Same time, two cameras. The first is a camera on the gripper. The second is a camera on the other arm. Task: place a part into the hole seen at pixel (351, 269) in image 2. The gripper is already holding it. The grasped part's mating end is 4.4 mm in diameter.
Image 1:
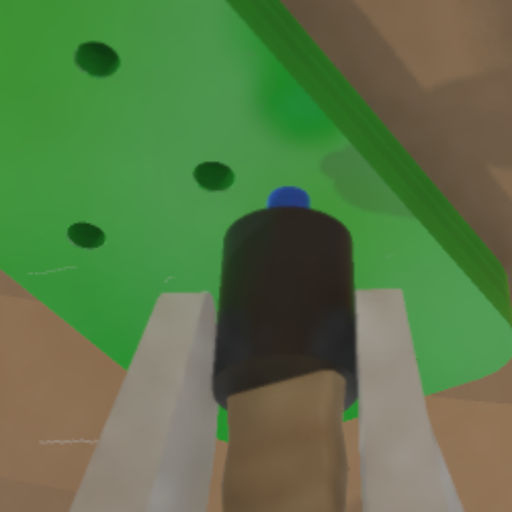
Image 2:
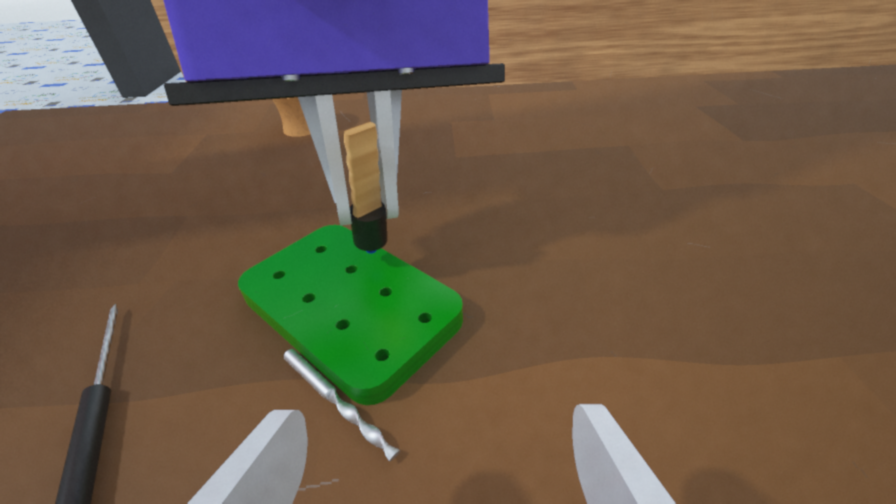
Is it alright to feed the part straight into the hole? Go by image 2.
Not yet. Swing the part's back end 4° left and 7° to the far side, pivoting on its leading end. Move the part 9.0 mm left and 2.6 mm to the near side. Then push it straight in.
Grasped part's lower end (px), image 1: (288, 198)
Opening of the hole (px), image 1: (214, 177)
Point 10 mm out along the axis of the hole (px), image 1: (198, 250)
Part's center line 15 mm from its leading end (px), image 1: (286, 336)
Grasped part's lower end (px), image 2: (371, 249)
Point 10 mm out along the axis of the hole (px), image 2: (346, 249)
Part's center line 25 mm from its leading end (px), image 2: (366, 198)
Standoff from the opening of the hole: 5.2 mm
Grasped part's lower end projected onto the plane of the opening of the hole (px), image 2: (373, 259)
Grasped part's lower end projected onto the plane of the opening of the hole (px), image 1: (293, 162)

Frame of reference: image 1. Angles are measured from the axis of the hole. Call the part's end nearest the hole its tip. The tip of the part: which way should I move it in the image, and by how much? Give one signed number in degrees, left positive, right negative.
-5°

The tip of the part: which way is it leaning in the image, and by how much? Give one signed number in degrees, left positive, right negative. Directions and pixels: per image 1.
5°
